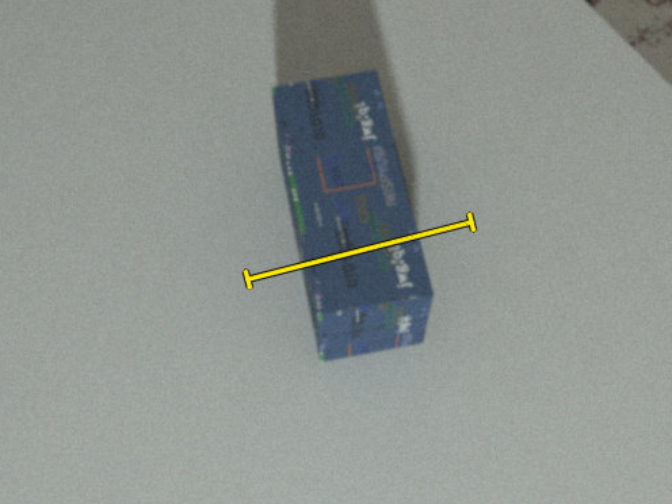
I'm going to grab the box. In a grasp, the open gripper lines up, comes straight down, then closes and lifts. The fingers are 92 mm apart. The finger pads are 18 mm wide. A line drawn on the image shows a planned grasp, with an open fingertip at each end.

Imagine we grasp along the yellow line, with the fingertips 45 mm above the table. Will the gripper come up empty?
No.
